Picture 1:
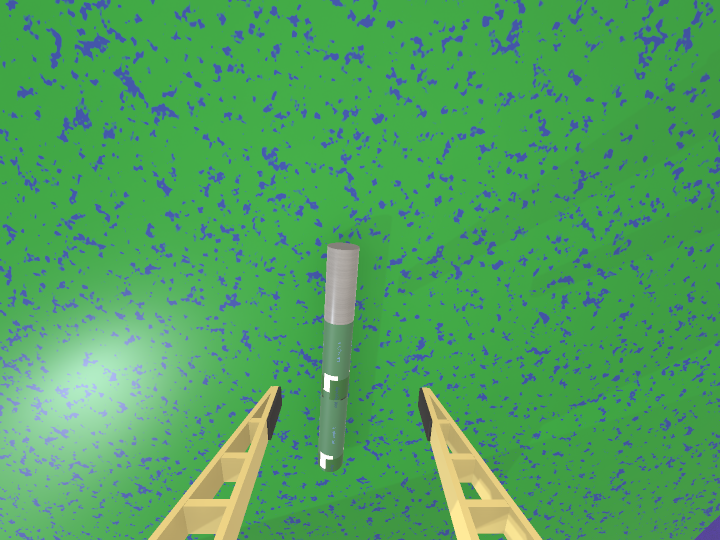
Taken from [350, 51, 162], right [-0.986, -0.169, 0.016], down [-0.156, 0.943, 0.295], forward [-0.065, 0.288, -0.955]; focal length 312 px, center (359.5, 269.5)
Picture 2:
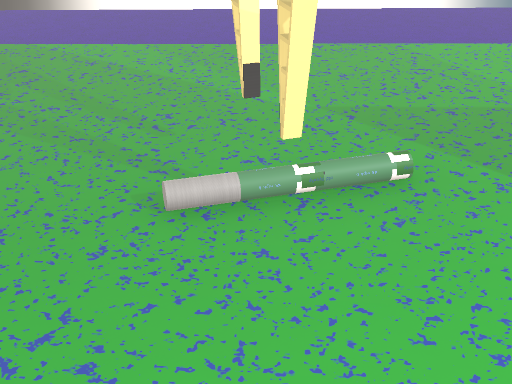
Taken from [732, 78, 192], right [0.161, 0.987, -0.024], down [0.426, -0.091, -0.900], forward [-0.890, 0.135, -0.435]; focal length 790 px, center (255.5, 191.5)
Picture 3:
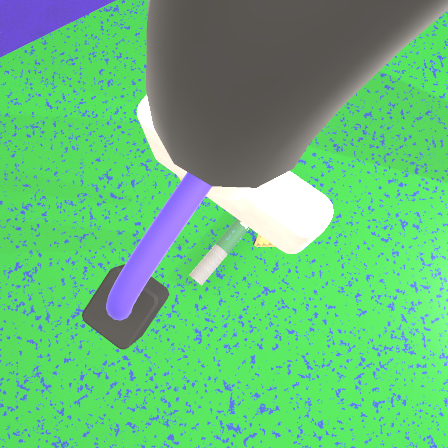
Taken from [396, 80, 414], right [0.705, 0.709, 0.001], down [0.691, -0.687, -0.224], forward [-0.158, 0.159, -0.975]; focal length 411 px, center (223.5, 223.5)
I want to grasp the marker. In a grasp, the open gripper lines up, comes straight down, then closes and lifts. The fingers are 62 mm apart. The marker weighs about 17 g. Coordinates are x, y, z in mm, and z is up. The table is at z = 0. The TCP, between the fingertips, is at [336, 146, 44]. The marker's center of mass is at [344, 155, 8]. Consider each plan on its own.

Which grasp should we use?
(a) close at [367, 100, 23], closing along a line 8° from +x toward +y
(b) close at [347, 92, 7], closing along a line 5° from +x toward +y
(b)

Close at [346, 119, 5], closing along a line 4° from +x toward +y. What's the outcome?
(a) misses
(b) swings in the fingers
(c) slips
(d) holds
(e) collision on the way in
d

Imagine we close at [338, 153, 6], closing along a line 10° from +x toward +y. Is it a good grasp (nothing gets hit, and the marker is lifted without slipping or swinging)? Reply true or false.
true

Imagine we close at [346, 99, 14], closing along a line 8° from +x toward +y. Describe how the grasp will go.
It slips out of the fingers as they lift.

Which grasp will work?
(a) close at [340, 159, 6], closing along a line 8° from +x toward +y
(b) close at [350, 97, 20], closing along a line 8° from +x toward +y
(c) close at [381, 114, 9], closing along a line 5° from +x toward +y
(a)

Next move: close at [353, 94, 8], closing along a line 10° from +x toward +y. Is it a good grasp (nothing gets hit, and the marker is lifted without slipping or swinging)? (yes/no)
yes

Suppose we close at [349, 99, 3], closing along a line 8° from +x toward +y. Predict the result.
It's held firmly, and lifts cleanly.
